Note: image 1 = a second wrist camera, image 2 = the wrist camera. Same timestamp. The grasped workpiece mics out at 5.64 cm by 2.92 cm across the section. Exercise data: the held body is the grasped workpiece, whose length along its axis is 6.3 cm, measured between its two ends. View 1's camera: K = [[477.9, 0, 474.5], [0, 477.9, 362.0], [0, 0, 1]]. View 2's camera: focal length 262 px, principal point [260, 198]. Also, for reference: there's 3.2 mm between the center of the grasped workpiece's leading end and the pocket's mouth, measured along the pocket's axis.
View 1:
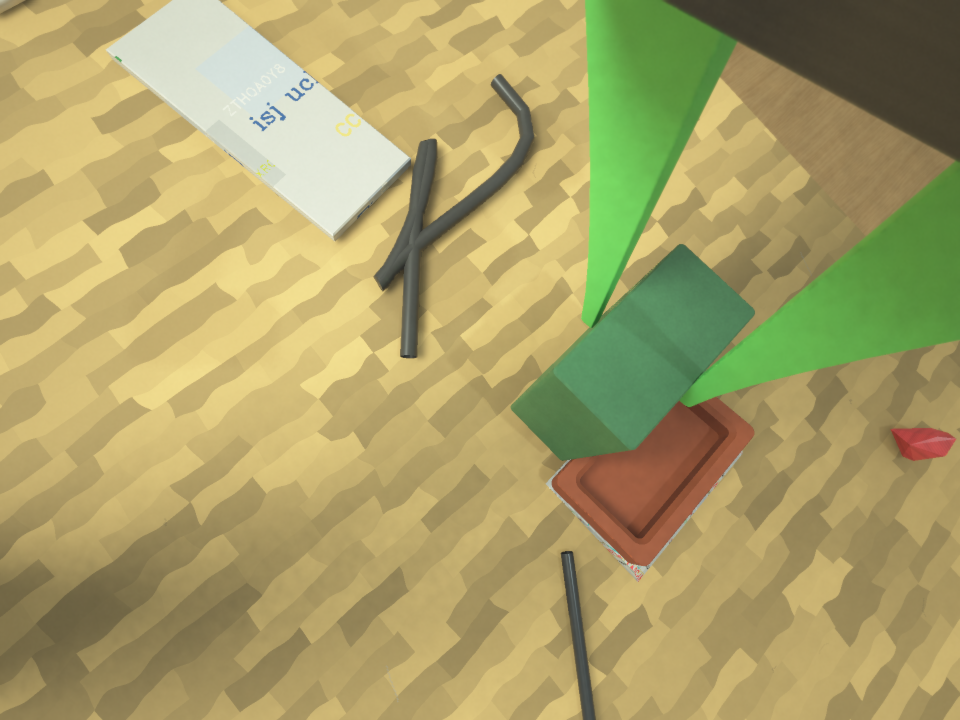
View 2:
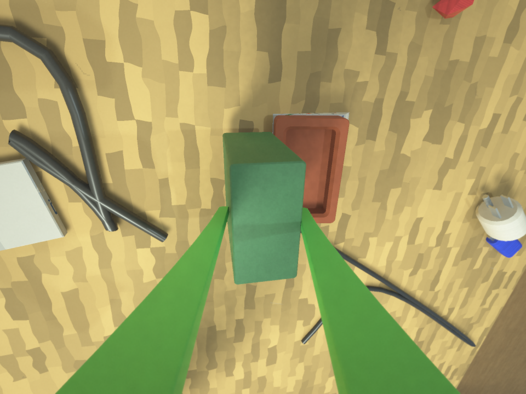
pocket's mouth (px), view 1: [657, 455]
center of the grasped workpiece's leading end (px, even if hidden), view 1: [583, 385]
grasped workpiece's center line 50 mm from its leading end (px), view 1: [638, 352]
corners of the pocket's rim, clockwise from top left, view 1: [671, 378], [733, 431], [641, 541], [578, 480]
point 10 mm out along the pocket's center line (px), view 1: [667, 451]
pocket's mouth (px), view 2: [308, 175]
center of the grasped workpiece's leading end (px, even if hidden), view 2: [248, 177]
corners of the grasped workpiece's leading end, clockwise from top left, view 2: [223, 133], [271, 132], [269, 215], [227, 218]
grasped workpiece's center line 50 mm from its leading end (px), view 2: [262, 214]
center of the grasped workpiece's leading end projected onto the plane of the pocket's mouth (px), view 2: [248, 176]
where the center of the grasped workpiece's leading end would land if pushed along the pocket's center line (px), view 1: [581, 387]
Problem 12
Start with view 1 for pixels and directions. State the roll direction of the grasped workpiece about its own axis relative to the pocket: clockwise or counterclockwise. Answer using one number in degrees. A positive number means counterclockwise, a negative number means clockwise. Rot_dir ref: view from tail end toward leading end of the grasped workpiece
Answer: 0
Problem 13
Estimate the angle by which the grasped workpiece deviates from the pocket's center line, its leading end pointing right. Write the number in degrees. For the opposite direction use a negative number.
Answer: -6
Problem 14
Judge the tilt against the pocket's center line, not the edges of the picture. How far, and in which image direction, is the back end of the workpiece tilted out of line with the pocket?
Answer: 6° to the right
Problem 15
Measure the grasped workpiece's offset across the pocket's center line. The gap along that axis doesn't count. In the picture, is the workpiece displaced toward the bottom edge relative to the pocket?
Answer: No
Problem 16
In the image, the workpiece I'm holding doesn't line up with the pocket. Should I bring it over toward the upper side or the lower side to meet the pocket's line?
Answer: lower
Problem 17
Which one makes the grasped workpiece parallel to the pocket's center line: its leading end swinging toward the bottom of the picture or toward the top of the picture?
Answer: down
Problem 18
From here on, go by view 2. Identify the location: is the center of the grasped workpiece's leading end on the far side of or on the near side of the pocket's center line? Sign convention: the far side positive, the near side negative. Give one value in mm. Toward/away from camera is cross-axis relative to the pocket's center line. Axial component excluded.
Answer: -11
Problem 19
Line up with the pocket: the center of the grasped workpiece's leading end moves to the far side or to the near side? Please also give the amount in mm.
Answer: far side, 11 mm
